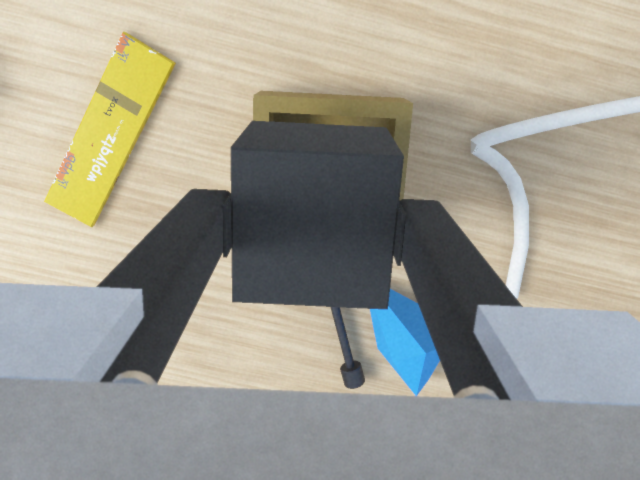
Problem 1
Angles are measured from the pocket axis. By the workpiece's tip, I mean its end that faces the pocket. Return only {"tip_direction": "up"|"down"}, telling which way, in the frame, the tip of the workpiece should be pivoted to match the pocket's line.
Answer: {"tip_direction": "down"}
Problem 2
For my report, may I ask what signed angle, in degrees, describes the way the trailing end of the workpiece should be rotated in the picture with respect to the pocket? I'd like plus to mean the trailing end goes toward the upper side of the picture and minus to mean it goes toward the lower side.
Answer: +2°
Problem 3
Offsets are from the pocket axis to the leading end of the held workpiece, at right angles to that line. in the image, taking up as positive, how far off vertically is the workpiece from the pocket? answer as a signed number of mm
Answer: +1 mm
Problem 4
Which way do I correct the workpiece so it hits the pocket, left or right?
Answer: right
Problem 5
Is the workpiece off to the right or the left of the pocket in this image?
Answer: The left
